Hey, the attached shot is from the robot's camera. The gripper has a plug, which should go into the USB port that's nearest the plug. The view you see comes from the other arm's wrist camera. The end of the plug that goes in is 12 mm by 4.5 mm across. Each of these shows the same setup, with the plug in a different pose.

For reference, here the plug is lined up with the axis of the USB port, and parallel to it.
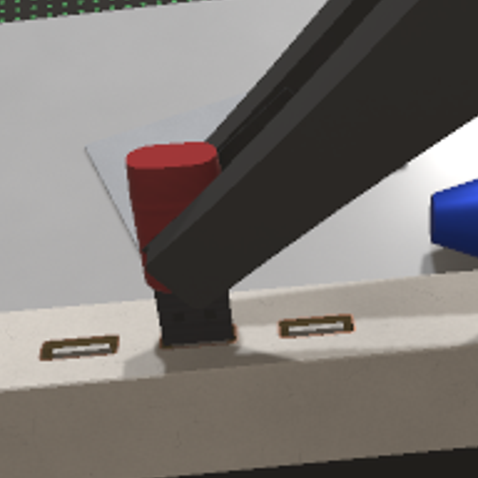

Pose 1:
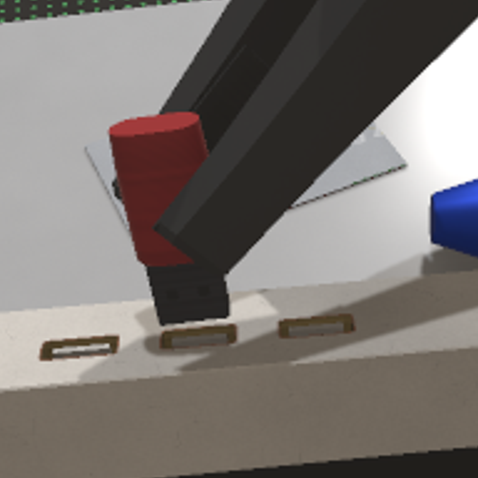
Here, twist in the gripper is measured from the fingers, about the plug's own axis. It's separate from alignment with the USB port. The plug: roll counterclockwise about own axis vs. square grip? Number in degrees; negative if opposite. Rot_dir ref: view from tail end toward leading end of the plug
-29
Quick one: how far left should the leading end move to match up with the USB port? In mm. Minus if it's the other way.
0.0
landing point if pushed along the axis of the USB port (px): (198, 336)

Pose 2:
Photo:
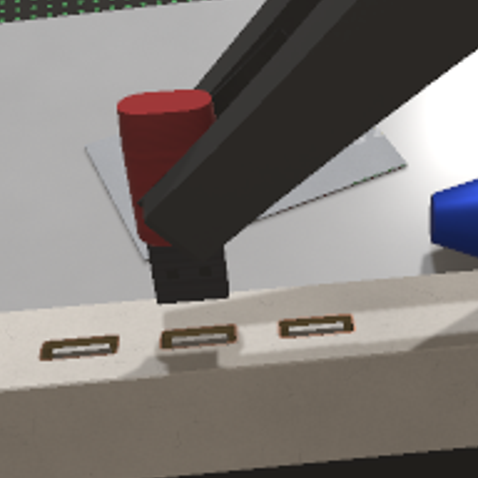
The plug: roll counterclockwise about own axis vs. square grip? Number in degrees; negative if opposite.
-5
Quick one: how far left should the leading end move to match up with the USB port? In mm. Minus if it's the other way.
+0.2
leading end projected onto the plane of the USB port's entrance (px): (199, 336)

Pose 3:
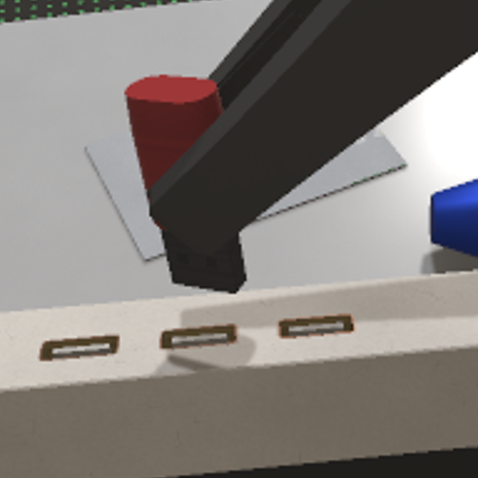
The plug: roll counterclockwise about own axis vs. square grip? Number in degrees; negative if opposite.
-29
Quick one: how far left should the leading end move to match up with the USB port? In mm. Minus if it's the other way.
+3.1
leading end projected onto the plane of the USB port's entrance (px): (217, 337)

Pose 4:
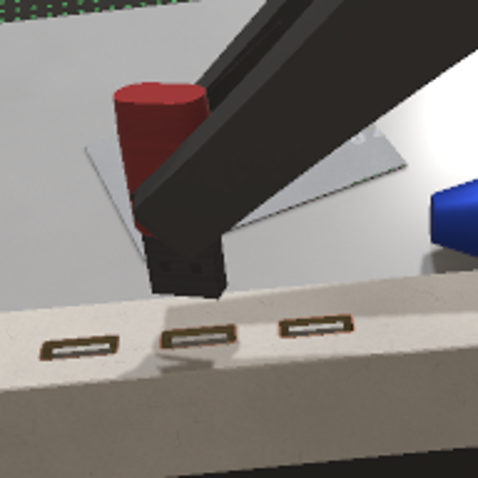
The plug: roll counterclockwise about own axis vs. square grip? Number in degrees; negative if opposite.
-19
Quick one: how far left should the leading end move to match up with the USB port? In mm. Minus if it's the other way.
-0.3
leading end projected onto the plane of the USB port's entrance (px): (197, 337)

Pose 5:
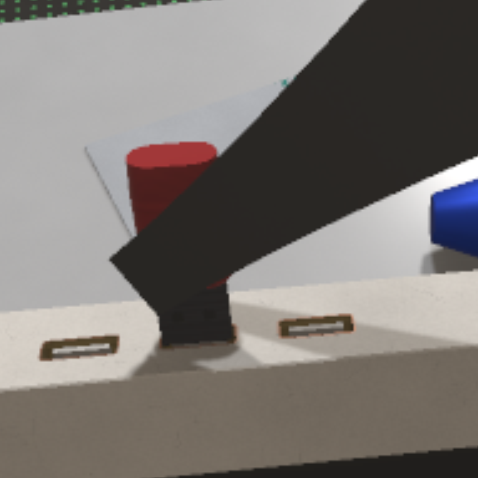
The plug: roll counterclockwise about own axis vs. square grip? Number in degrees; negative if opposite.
+30
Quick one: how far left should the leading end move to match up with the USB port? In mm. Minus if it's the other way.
-0.2
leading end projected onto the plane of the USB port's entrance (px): (197, 337)

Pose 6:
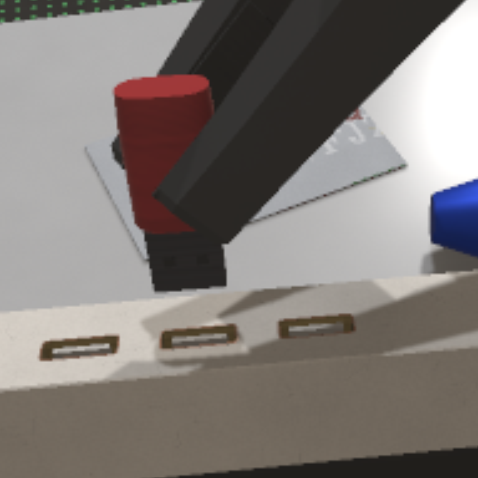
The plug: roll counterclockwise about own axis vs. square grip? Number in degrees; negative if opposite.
-26
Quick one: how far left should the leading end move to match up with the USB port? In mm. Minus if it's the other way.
0.0
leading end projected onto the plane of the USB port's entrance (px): (198, 336)

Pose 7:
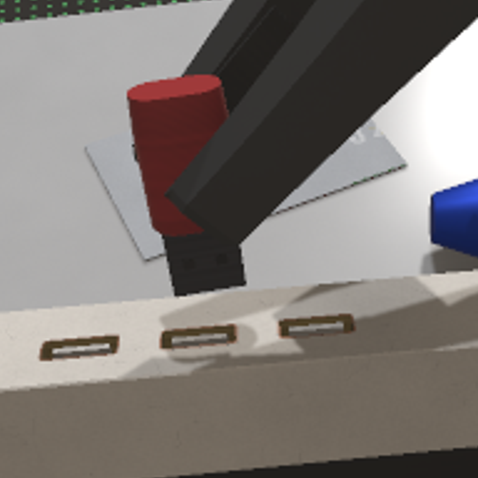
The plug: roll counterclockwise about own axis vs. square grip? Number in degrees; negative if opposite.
-17
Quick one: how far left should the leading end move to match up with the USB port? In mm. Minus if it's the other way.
+3.0
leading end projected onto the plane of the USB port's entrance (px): (216, 335)
